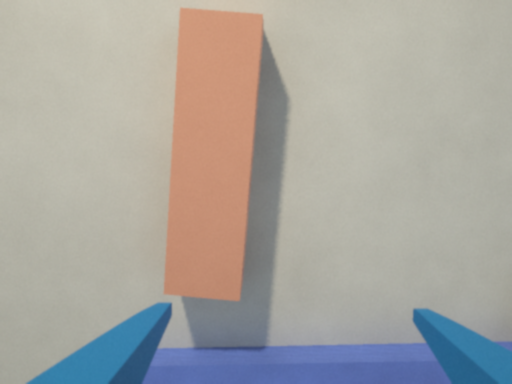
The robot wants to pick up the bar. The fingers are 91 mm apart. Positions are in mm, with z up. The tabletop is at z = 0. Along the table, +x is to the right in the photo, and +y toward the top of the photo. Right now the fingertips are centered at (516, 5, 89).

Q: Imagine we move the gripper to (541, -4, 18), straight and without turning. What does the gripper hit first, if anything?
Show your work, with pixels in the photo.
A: Path of the gripper's tip: (291, 311) to (330, 275)
Height above the table: 89 mm to 18 mm
After 64 mm, a finger hits the bar at (237, 281).
Answer: The bar
